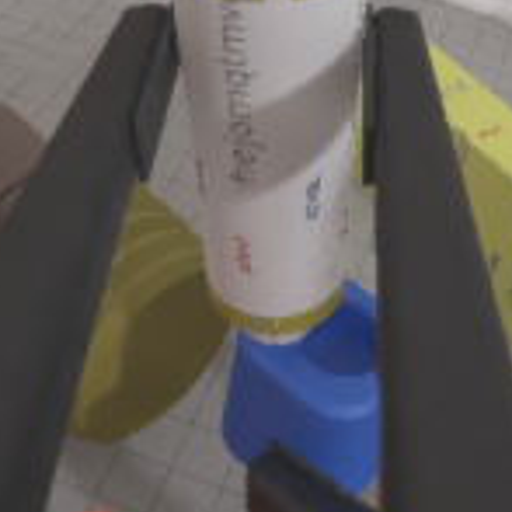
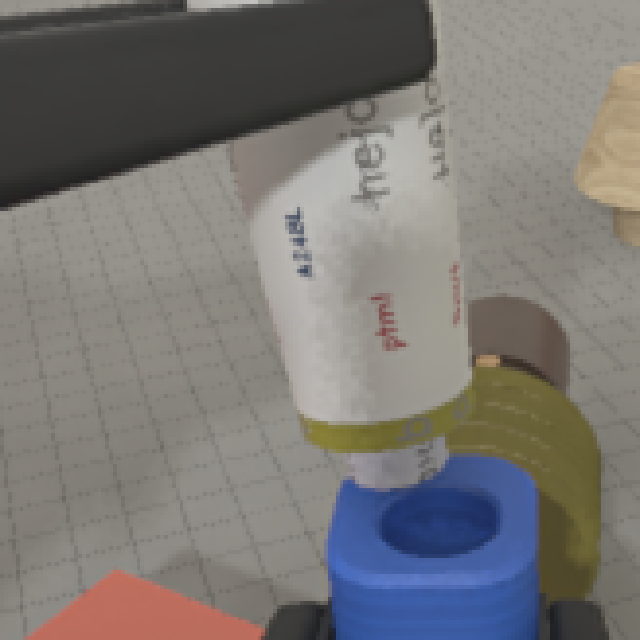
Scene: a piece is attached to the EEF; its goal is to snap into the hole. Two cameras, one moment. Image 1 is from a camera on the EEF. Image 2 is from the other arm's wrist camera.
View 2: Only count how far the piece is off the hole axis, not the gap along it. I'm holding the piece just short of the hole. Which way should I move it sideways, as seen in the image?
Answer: Right.
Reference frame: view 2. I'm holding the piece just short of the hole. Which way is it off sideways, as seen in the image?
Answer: Left.
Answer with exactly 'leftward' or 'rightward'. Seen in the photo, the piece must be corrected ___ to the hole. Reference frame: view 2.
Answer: rightward
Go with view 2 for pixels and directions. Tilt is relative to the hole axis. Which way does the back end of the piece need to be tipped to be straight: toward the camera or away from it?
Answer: The back end needs to be tipped toward the camera.
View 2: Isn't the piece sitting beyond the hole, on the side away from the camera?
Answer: Yes
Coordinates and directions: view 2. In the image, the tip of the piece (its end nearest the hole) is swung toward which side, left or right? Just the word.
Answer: right
